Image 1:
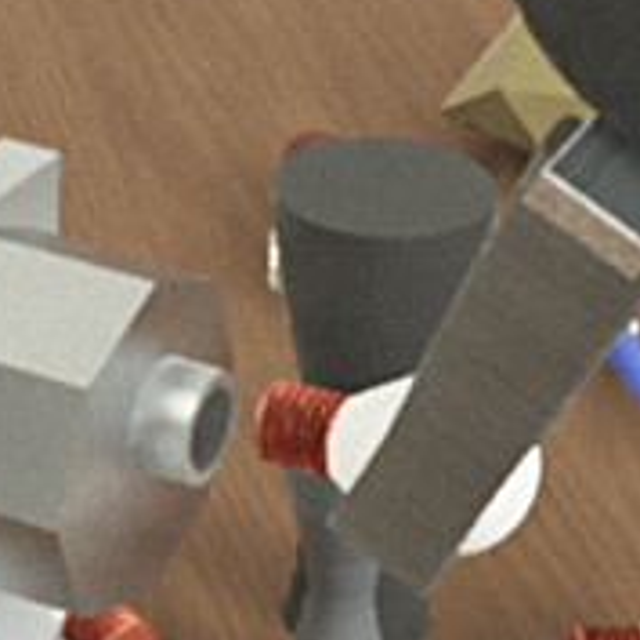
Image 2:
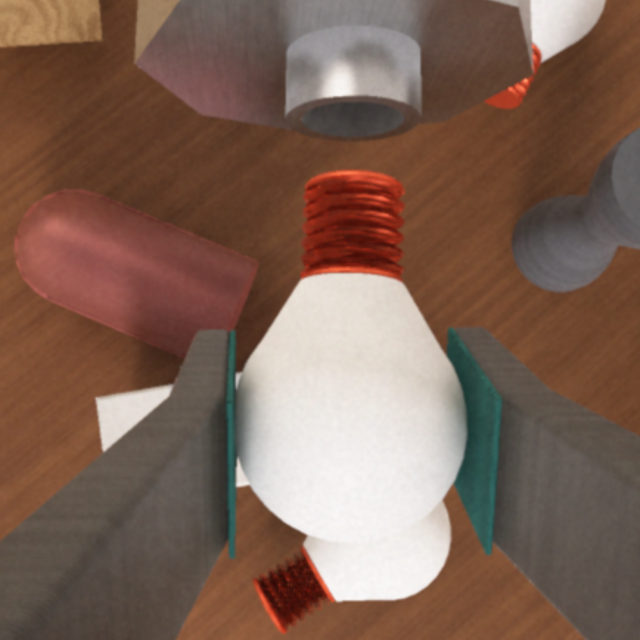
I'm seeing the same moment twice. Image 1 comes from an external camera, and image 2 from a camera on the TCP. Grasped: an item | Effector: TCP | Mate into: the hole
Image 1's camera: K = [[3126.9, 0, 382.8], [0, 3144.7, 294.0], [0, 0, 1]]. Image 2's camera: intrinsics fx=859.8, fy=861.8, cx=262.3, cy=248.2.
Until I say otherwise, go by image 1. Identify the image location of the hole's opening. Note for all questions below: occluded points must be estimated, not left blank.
(210,428)
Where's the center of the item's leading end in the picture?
(272,420)
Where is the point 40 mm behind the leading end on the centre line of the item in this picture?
(493,474)
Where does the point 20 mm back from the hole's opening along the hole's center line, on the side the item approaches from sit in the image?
(318,461)
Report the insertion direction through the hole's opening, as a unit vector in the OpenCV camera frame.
[-0.90, -0.25, 0.35]
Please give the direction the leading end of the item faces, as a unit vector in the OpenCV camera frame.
[-0.89, -0.20, 0.40]
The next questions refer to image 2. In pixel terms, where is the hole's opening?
(352,120)
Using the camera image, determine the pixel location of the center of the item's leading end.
(353,186)
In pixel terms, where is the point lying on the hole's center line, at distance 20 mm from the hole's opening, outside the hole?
(352,254)
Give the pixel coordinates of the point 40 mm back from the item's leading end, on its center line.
(346,488)
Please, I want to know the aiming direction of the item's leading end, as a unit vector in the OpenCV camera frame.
[0.05, -0.96, 0.26]
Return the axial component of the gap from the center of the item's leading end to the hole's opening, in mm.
11.4 mm
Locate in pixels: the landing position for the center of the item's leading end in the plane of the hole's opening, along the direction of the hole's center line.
(354,107)
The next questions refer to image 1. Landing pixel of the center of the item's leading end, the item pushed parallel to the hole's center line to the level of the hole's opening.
(210,402)
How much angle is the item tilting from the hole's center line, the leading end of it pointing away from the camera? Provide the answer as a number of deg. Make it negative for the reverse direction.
3
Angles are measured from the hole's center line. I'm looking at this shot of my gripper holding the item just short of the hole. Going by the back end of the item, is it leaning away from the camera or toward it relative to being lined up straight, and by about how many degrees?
Toward the camera, 3°
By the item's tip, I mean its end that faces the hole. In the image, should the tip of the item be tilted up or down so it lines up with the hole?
up
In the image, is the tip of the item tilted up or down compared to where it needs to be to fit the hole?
down
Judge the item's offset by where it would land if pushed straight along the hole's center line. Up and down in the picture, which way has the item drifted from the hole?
Up
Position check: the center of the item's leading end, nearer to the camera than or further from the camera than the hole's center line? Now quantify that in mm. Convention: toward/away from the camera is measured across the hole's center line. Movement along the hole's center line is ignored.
Nearer, 3.2 mm
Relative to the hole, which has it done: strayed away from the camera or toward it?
toward
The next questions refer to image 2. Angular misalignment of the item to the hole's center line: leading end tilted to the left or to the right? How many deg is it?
Right, 1°
